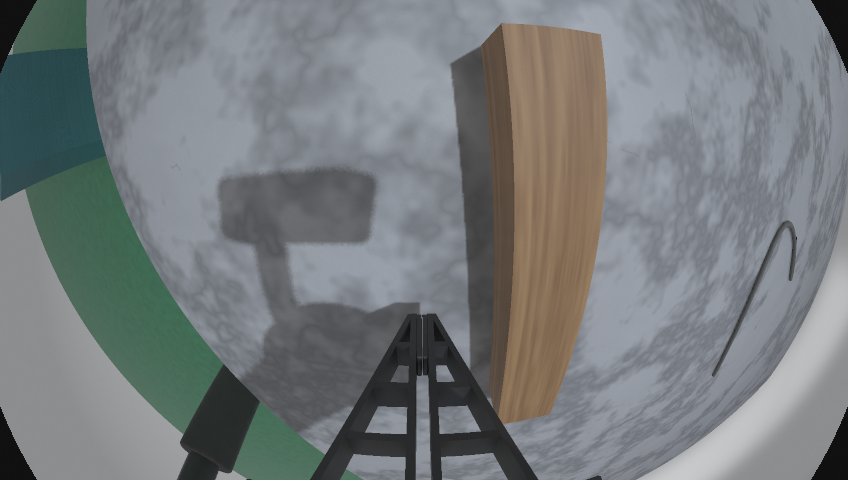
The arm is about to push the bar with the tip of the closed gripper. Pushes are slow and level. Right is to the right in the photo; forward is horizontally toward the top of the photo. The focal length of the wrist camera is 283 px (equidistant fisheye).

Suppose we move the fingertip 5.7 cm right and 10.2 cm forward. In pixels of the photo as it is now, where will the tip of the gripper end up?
(594, 59)

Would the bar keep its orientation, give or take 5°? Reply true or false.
false
